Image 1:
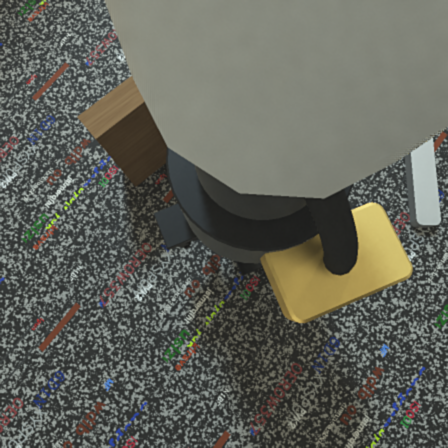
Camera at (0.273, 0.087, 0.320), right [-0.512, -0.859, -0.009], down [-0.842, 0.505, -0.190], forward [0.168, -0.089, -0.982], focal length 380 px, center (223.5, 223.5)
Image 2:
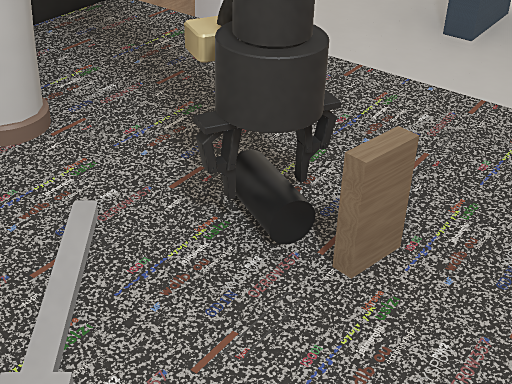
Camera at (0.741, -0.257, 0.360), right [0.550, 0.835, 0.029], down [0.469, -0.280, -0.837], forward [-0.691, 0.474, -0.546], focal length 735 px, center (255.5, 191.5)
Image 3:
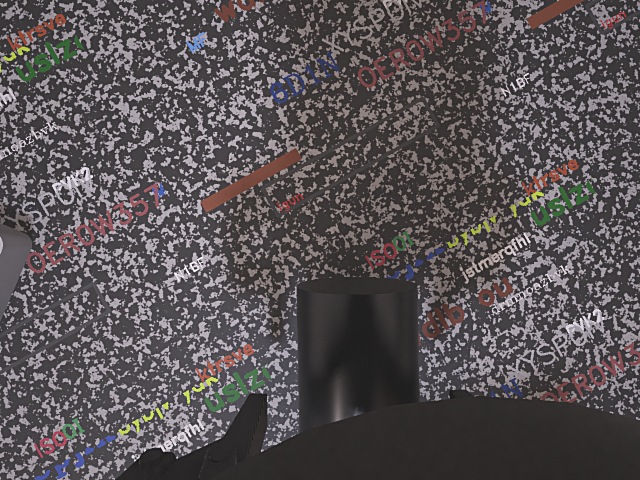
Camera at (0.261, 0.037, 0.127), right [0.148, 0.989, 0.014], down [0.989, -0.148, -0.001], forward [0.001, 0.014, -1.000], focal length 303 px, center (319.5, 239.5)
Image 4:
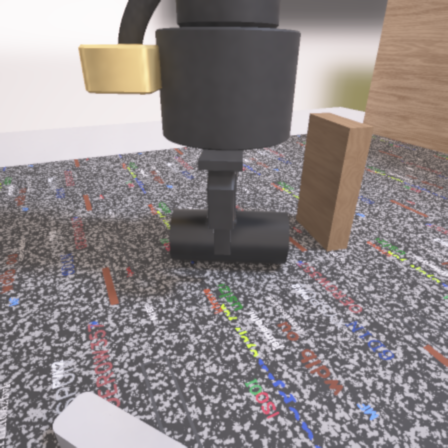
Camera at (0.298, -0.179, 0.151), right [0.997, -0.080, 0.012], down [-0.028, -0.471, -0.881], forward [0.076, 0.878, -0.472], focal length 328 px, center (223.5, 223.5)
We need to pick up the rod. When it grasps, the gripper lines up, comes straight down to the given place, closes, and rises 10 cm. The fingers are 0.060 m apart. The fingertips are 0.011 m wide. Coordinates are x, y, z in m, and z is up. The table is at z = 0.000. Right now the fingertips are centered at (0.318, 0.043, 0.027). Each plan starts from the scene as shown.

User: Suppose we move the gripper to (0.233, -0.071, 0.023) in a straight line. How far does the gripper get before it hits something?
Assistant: About 0.012 m

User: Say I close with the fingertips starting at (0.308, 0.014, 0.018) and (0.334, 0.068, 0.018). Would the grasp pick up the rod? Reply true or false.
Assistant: true

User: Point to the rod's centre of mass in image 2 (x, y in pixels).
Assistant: (268, 195)

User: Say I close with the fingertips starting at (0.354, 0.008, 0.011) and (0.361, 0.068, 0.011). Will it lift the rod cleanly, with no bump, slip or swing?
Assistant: Yes.

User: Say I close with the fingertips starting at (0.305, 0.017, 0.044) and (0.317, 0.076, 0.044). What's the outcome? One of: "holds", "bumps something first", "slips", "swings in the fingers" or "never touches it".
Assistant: never touches it

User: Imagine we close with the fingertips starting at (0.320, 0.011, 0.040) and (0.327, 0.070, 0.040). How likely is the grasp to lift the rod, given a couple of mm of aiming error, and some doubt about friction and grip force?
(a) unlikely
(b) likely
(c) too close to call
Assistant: a

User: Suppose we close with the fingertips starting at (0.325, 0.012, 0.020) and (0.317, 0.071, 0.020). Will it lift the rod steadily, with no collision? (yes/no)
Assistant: yes

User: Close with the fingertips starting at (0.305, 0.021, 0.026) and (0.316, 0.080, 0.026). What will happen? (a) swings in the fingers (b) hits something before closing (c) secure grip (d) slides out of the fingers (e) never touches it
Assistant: c

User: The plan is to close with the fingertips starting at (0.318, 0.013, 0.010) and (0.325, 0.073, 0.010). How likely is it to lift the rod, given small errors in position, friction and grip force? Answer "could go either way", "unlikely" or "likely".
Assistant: likely

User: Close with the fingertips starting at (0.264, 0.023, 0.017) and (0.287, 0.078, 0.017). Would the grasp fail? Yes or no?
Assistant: Yes

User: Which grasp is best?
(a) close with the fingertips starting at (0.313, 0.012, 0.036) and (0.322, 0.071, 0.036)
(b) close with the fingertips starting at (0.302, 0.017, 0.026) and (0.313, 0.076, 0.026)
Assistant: (b)
